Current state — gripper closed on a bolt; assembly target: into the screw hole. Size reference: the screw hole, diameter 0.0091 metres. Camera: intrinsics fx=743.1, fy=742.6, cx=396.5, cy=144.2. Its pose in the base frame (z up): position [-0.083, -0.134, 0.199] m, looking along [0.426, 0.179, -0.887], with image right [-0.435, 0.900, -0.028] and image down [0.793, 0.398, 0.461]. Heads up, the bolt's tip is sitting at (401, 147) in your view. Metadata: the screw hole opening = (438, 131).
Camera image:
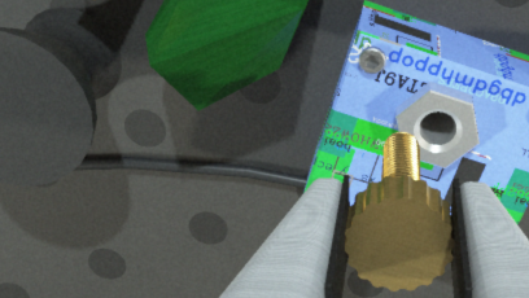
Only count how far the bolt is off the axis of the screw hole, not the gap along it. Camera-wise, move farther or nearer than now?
Farther

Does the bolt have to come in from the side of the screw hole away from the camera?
No

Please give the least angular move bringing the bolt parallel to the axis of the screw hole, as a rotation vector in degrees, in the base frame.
[0, 2, 0]

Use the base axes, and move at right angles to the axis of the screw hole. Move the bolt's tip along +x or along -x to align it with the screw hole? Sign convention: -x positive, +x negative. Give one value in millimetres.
-0.3

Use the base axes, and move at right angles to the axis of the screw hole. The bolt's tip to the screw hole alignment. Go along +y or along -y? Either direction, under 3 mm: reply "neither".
+y

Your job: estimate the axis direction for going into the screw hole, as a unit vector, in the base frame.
[0.00, 0.00, -1.00]

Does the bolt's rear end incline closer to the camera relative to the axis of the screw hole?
Yes

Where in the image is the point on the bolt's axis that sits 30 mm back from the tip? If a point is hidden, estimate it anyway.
(399, 218)

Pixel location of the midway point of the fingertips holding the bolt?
(400, 209)

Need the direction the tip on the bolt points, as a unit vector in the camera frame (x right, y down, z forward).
[0.02, -0.43, 0.90]

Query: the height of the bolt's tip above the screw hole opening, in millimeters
17.1 mm

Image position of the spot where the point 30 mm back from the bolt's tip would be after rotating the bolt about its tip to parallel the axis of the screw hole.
(398, 223)

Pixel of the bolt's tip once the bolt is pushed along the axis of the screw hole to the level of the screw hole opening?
(403, 114)

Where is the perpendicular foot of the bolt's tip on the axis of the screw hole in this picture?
(439, 165)

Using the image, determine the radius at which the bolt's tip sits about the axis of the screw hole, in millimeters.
9.5 mm
